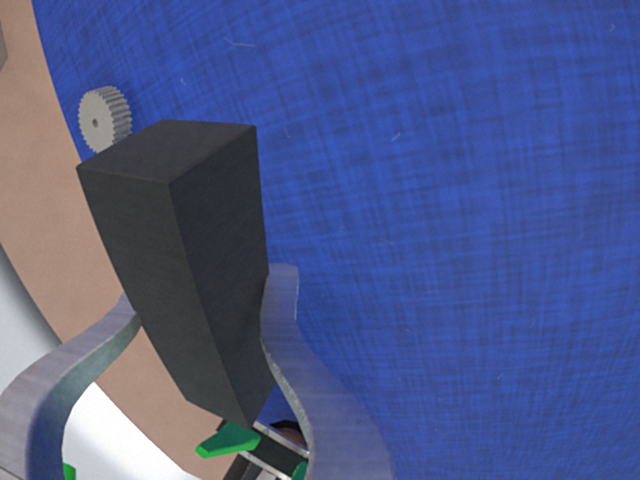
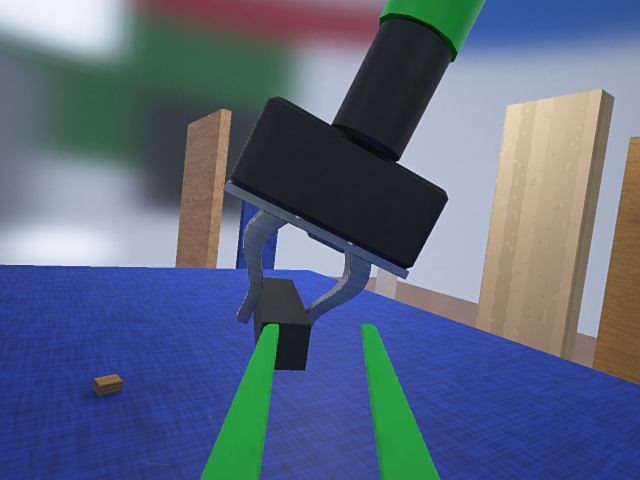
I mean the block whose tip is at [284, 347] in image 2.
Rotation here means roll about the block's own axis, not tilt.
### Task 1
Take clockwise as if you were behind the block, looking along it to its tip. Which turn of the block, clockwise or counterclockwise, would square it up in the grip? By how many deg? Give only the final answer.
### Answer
counterclockwise, 20°

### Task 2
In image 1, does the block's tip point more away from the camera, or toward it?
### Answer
away

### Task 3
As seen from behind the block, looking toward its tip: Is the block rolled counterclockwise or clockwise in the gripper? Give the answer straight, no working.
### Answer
clockwise

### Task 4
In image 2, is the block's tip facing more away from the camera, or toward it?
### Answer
toward
